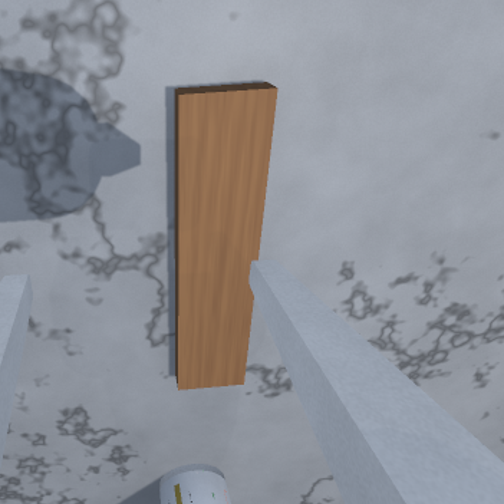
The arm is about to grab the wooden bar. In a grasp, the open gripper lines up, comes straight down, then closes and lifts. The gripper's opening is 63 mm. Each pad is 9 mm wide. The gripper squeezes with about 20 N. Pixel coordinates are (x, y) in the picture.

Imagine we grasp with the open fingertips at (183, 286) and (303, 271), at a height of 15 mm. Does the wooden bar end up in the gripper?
No.
